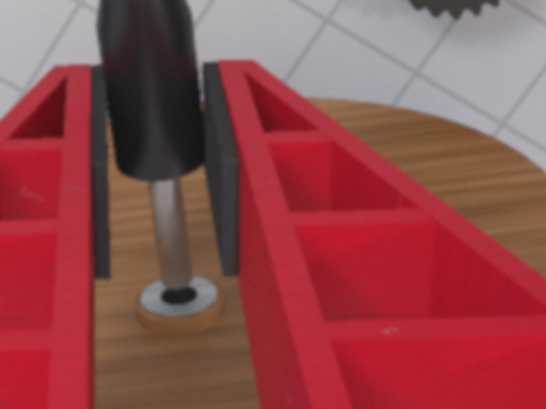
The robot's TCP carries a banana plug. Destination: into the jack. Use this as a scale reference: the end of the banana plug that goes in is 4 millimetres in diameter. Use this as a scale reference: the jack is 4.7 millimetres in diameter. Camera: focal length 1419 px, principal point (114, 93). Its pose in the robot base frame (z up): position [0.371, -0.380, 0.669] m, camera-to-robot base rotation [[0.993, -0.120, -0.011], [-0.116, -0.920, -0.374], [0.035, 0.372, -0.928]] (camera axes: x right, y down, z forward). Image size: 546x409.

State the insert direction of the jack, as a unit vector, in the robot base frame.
[0.00, -1.00, 0.00]
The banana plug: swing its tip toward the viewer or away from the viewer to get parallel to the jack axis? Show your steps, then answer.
Tip at (177, 283)
30 mm back along its center line: (149, 66)
If it were straight, that would be at (151, 56)
The difference has a component of 8.4 px toward the viewer
At about 3.11 px/mm, that's 8.4 / 3.11 = 2.7 mm
Its rear end leans asin(2.7 / 30) = 5° that way, so its tip points away from the viewer
Answer: Toward
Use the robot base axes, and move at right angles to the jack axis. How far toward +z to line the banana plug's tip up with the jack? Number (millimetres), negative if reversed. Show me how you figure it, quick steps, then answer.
Move to the right ≈ 0.0 mm, along [1.00, 0.00, 0.02]
Move away from the viewer ≈ -0.2 mm, along [0.02, 0.00, -1.00]
z: 0.0 × 0.02 + -0.2 × -1.0 = 0.2 mm
Answer: 0.2
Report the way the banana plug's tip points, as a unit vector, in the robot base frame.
[0.01, -1.00, -0.09]
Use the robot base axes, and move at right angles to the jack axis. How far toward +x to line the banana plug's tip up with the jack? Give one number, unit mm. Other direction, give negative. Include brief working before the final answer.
Move to the right ≈ 0.0 mm, along [1.00, 0.00, 0.02]
Move away from the viewer ≈ -0.2 mm, along [0.02, 0.00, -1.00]
x: 0.0 × 1.0 + -0.2 × 0.02 = 0.0 mm
Answer: 0.0
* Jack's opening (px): (178, 295)
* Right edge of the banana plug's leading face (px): (188, 282)
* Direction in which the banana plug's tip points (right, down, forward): [0.13, 0.88, 0.45]
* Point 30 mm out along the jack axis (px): (153, 70)
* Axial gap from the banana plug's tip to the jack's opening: 1.6 mm
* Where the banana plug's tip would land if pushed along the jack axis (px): (178, 294)
